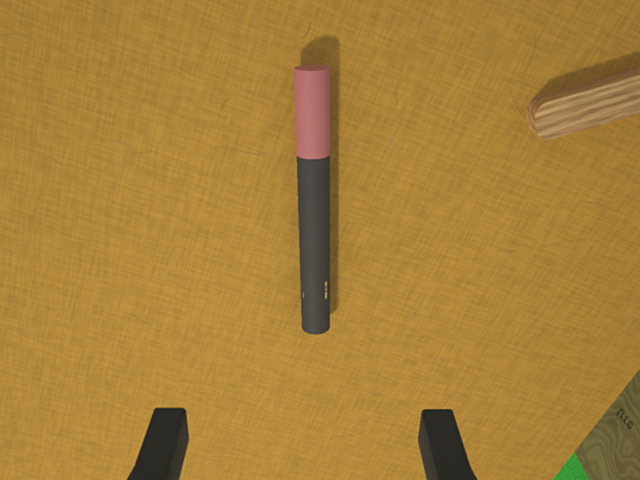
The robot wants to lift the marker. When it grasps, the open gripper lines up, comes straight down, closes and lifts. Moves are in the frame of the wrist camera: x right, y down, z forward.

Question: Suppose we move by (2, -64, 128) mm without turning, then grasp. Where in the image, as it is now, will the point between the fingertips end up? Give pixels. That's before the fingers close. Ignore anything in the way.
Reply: (315, 211)

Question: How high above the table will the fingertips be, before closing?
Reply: 10 mm

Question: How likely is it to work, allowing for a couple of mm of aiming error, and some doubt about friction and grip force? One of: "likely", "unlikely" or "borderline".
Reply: borderline
